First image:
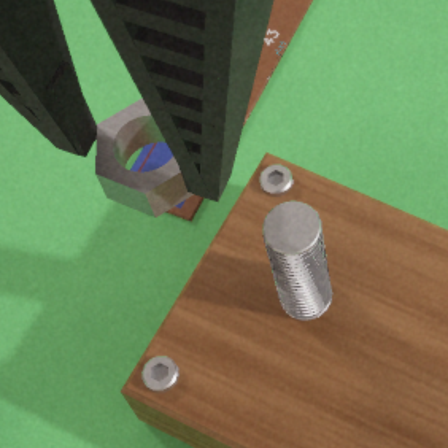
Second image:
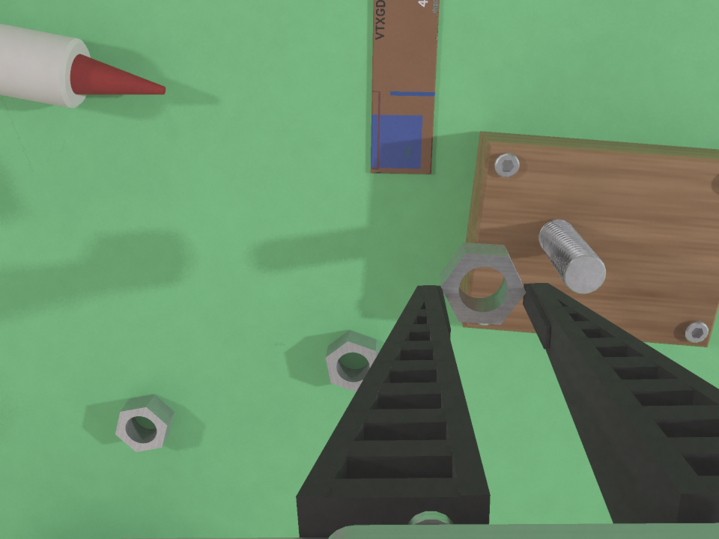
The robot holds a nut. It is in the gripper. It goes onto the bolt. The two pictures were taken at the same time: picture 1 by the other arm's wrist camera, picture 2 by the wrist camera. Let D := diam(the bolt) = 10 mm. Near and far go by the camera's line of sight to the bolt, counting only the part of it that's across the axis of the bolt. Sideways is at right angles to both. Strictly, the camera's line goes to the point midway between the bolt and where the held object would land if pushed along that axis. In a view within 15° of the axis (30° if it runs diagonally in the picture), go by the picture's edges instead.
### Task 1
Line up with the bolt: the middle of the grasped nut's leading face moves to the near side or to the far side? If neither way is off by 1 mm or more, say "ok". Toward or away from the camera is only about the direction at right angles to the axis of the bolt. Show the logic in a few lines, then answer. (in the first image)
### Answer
The first image: leading end at [156, 169], bolt at [291, 226]
The second image: leading end at [480, 276], bolt at [585, 275]
Let g be the gap along the axis, d the offset away from the first image's camera, and s the offset to the right in the first image
s ≈ -18.4 mm
In the first image it looks 14.0 mm out along the axis: 0.44 g + 0.89 d + 0.09 s = 14.0
In the second image it looks -12.9 mm out along the axis: 0.43 g - 0.9 d - 0.04 s = -12.9
Solving: g = 2.5 mm, d = 16.4 mm
Answer: Near side
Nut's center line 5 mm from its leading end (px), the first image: [150, 154]
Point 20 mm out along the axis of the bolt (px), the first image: [279, 169]
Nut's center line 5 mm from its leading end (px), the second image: [481, 284]
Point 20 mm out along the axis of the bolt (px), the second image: [610, 310]
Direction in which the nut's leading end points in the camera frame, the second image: [0.08, -0.33, 0.94]
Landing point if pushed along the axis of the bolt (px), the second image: [478, 272]
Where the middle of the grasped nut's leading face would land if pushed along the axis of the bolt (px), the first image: [159, 177]
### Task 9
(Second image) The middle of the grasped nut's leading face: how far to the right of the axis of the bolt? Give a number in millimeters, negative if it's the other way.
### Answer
-21.1
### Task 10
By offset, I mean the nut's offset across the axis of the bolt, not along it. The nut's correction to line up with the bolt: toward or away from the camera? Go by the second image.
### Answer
Away
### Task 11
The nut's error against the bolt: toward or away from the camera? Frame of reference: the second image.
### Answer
Toward
